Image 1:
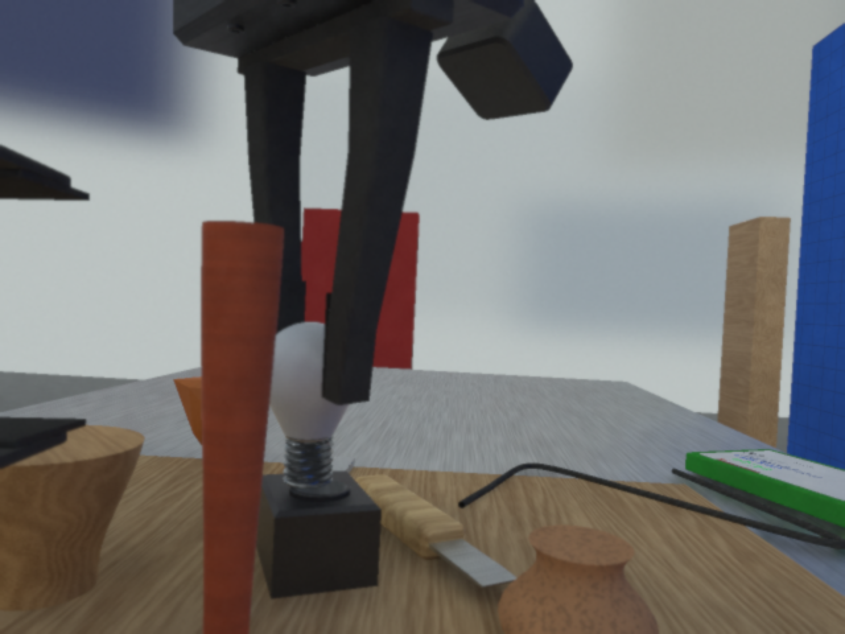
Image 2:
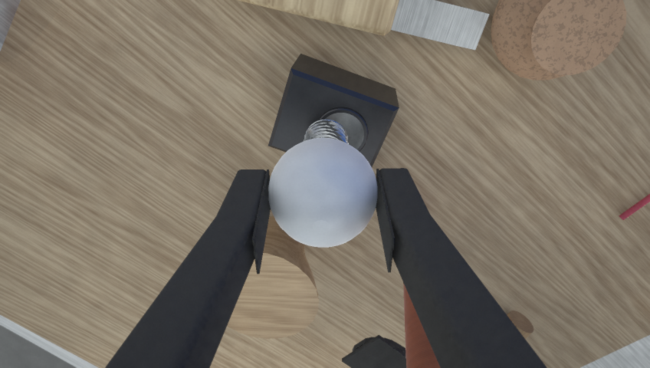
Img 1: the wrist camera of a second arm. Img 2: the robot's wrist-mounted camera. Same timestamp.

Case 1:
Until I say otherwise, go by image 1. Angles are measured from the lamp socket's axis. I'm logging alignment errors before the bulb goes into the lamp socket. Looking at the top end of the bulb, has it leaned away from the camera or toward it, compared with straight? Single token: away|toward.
toward
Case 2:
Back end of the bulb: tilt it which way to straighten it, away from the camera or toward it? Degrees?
Away from the camera, 5.0°
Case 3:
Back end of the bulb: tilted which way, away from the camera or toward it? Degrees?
Toward the camera, 5.0°
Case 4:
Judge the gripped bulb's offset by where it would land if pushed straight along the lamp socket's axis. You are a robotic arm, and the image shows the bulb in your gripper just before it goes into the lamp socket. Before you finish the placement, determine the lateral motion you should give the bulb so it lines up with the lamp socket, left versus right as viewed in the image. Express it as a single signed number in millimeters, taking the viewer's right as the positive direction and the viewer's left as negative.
+4.2 mm
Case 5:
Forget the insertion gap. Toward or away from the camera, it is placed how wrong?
Too far away from the camera
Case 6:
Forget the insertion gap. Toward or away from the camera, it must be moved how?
Toward the camera
